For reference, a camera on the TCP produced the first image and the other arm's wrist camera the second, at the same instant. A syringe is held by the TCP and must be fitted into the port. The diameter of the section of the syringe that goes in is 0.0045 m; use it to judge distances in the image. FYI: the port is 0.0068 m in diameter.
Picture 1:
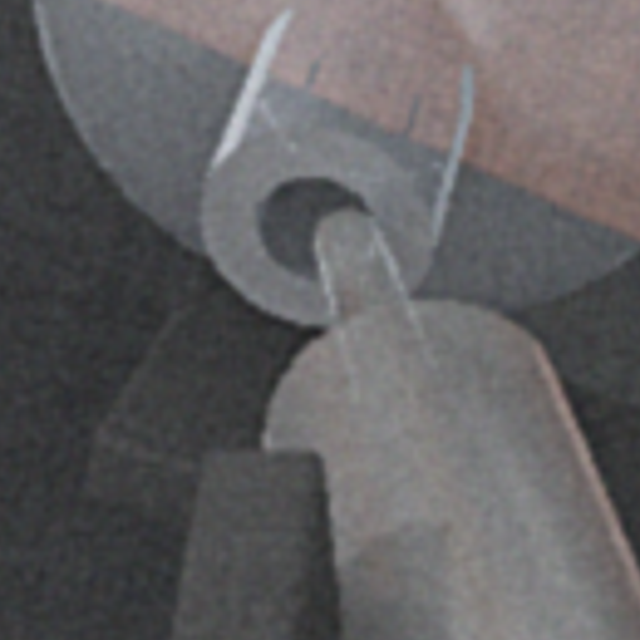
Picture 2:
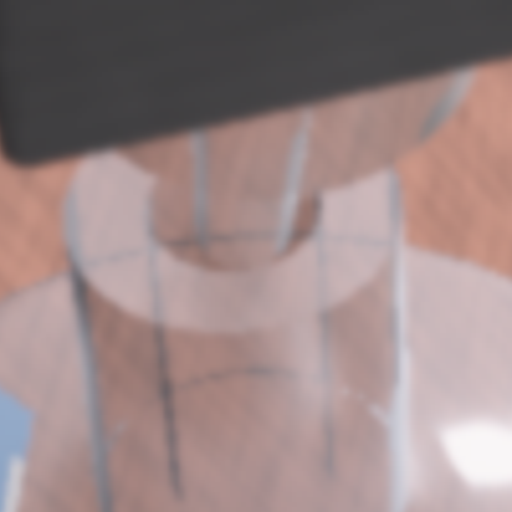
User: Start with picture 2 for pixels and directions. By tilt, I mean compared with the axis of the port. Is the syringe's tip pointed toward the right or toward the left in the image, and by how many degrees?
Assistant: Toward the left, 3°
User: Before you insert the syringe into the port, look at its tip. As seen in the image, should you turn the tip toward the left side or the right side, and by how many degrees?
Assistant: The right side, 3 degrees
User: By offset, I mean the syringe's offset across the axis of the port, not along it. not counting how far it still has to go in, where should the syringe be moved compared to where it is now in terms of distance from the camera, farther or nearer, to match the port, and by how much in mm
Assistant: farther, 2 mm
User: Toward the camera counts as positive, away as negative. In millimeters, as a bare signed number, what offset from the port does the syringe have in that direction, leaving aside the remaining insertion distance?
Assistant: 2
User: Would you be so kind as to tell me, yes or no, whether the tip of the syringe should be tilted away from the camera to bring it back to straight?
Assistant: No
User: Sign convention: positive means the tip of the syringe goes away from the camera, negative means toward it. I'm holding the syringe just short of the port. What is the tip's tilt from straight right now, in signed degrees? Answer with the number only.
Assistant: 20
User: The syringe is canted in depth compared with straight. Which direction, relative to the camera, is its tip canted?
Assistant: Away from the camera
